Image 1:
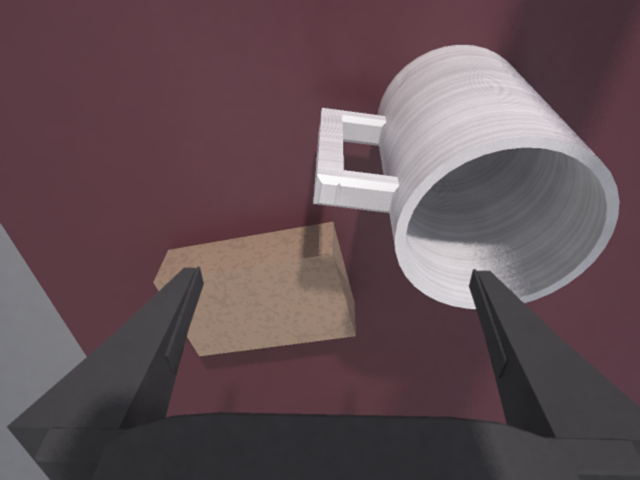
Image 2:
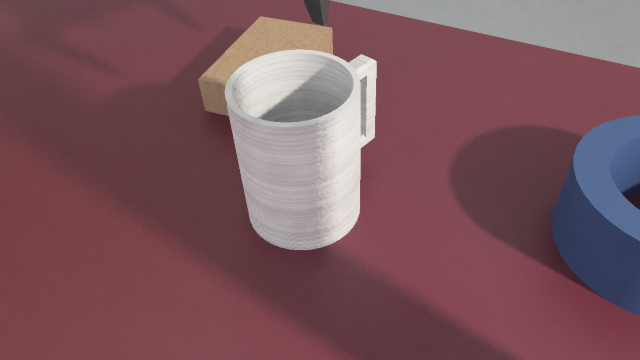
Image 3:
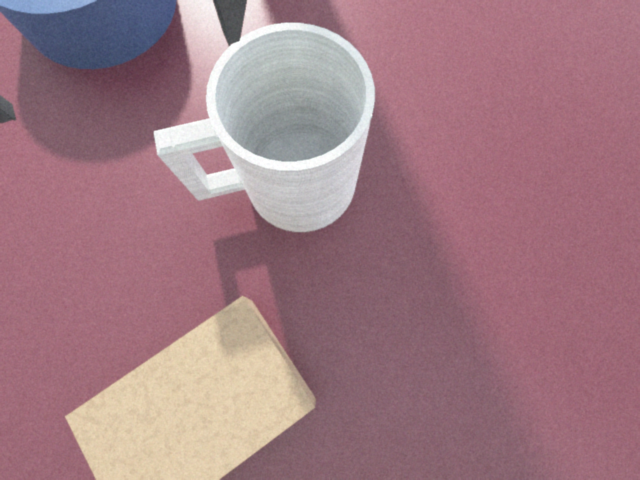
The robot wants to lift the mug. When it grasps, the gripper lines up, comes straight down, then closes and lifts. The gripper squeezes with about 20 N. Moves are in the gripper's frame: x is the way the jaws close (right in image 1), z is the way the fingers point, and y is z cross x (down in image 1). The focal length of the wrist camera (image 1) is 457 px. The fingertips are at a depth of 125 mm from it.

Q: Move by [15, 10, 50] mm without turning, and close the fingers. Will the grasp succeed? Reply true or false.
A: true

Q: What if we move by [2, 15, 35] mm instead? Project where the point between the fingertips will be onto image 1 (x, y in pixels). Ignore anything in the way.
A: [340, 238]

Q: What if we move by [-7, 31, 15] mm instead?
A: [314, 313]

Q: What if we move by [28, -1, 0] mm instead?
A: [438, 273]

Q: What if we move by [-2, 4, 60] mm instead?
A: [330, 175]
